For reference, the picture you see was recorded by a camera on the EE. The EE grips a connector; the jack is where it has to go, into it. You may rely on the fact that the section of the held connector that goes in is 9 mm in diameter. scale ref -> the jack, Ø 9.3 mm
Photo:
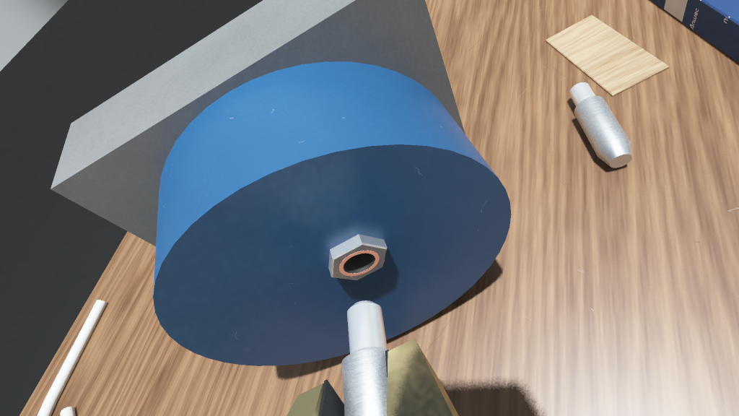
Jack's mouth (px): (359, 263)
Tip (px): (363, 306)
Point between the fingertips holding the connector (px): (369, 385)
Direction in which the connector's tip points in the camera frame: [-0.11, -0.73, 0.67]
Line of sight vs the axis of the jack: 57.9°
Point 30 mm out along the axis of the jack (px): (396, 369)
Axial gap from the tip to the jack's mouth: 12 mm
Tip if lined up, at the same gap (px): (372, 301)
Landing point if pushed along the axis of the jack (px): (351, 268)
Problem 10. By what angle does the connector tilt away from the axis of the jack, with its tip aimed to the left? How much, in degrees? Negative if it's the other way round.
-11.1
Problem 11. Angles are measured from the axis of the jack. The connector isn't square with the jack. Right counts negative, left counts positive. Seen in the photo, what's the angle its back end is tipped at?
11.1°
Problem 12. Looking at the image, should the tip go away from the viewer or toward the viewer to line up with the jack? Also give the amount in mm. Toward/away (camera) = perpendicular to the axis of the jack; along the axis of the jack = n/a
Toward, 1 mm
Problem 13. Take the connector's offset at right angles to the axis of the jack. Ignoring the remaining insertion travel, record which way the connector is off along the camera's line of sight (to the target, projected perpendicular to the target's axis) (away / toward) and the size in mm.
Away, 1 mm
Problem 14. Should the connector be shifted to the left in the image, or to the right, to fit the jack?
It should be shifted to the right.
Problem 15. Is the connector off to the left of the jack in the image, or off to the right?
It's off to the left.
